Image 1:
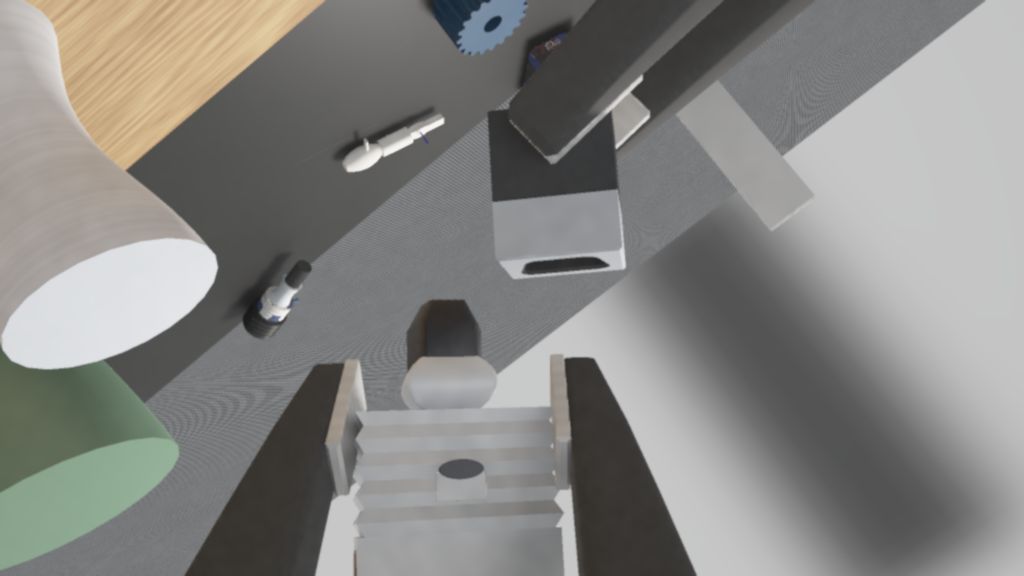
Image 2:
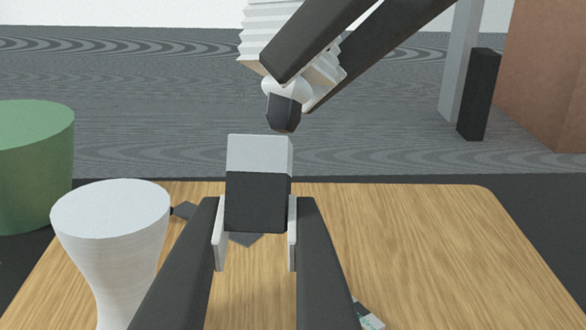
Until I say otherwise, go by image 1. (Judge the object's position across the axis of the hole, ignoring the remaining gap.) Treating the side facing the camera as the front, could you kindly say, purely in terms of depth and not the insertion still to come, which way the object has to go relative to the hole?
Toward the back

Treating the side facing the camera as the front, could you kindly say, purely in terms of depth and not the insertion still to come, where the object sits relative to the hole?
In front of it

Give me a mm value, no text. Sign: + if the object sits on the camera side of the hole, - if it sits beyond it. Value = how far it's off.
1

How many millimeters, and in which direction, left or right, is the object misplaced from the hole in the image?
19 mm, left

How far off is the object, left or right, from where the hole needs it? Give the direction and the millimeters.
19 mm left

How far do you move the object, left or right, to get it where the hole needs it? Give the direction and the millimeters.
19 mm right

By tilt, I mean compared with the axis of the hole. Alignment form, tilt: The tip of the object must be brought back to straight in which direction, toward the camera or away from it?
The tip must be brought back 3.8° toward the camera.

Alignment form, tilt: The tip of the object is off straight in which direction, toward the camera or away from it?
The tip is off straight by 3.8° away from the camera.

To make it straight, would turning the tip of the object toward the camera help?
Yes
